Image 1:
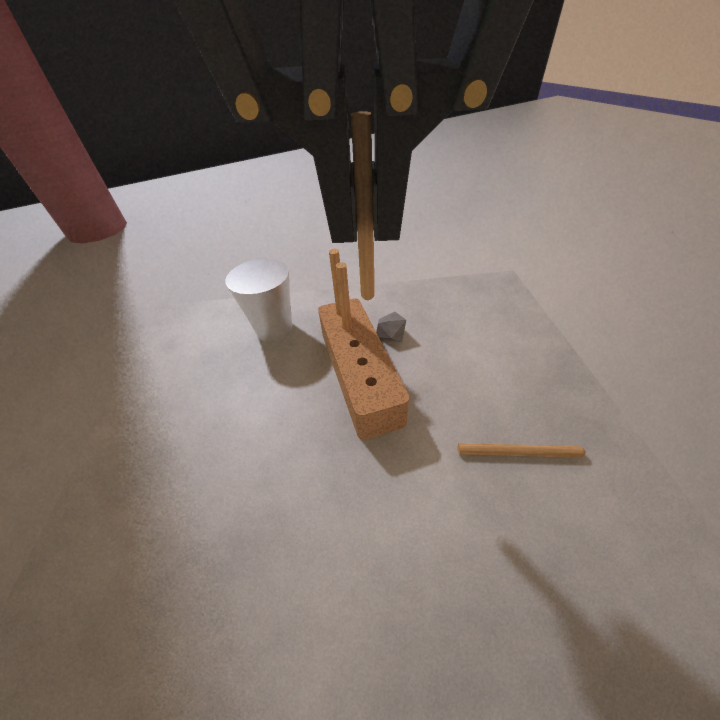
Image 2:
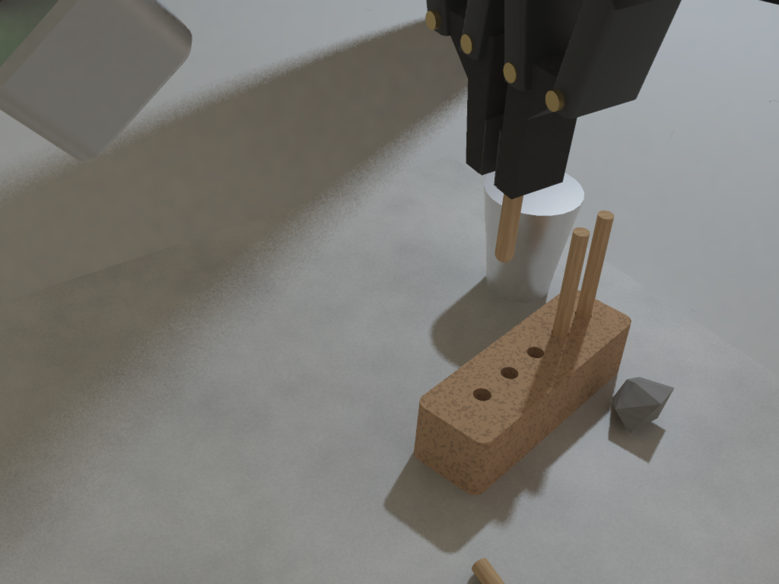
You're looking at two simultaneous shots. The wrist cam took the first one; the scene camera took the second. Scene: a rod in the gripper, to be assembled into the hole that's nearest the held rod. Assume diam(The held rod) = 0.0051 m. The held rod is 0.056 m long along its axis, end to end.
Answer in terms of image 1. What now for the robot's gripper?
It's lined up and straight, so slide it straight in.
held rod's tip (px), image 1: [367, 298]
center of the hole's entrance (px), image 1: [371, 381]
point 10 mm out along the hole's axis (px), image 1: [370, 367]
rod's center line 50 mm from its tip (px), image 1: [361, 140]
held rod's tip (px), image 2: [503, 260]
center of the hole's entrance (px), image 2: [482, 394]
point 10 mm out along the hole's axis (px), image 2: [486, 369]
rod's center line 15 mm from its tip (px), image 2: [510, 213]
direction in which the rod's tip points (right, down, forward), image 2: [-0.06, 0.80, 0.60]
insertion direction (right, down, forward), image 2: [-0.06, 0.80, 0.60]
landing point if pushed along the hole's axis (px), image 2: [481, 394]
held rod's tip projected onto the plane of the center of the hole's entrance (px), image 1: [371, 381]
